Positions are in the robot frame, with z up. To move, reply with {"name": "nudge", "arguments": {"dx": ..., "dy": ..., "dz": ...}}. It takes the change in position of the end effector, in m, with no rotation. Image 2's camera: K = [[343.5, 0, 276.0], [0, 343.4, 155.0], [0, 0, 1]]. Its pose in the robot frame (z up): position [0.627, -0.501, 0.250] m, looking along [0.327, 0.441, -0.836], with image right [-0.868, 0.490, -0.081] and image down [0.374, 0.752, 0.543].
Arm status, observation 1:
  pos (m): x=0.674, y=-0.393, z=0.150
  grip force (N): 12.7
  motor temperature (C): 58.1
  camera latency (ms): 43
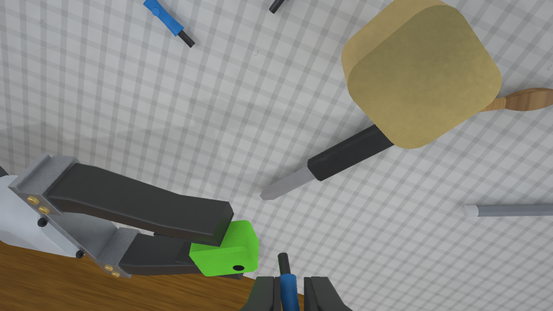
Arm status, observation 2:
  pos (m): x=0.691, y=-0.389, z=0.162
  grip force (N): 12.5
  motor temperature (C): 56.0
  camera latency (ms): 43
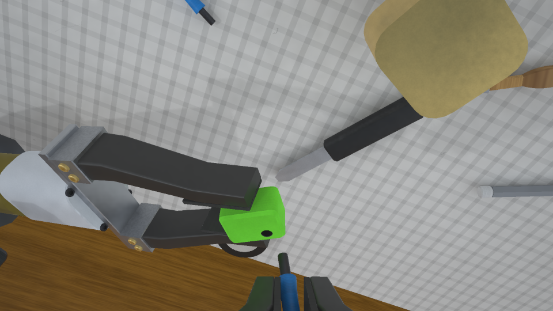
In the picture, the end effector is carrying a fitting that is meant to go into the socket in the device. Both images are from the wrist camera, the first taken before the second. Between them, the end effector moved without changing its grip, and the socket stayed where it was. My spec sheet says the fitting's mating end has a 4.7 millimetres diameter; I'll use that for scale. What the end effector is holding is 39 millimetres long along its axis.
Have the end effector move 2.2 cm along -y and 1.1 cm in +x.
{"name": "nudge", "arguments": {"dx": 0.011, "dy": -0.022, "dz": 0.000}}

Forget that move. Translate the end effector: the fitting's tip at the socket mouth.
{"name": "nudge", "arguments": {"dx": 0.008, "dy": -0.004, "dz": -0.013}}
